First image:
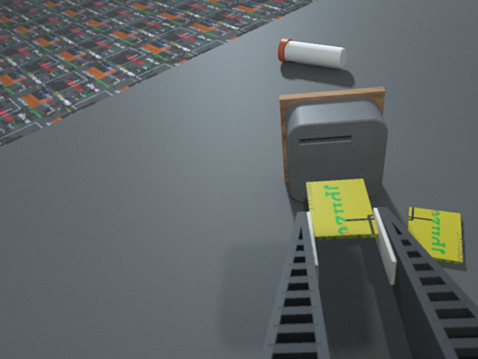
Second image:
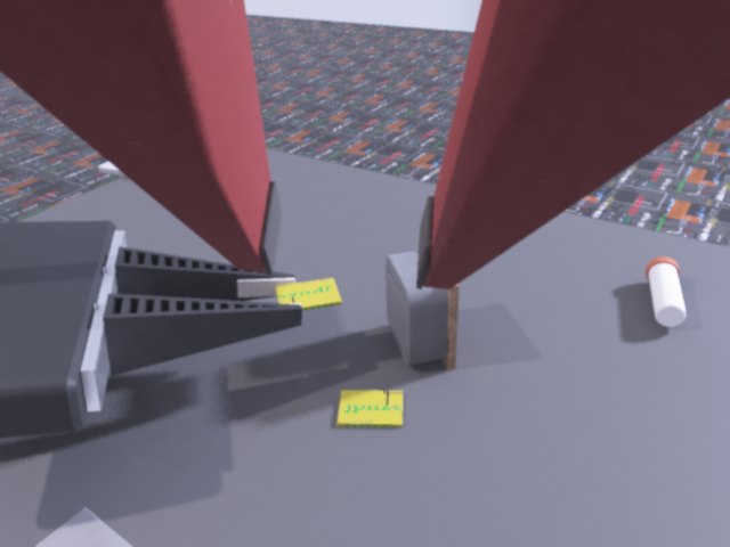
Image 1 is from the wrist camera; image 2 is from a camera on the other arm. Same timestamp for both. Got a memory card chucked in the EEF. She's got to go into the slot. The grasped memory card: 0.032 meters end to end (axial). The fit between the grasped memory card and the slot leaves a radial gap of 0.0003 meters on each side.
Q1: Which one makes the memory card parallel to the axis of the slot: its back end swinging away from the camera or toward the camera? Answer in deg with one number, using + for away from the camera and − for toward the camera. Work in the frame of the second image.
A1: 0
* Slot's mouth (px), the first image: [325, 140]
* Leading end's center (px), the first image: [334, 182]
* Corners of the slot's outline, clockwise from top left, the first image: [299, 139], [351, 136], [351, 140], [299, 144]
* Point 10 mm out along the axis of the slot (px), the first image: [328, 152]
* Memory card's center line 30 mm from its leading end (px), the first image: [344, 233]
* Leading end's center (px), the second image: [337, 290]
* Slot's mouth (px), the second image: [393, 281]
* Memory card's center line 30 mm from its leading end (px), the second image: [281, 299]
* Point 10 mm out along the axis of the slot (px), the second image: [375, 284]
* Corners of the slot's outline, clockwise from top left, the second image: [387, 268], [399, 291], [399, 295], [387, 272]
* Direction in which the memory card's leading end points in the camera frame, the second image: [0.97, -0.15, 0.17]
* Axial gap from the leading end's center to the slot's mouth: 31.3 mm
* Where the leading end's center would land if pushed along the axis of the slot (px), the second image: [393, 281]
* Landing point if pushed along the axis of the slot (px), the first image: [325, 140]
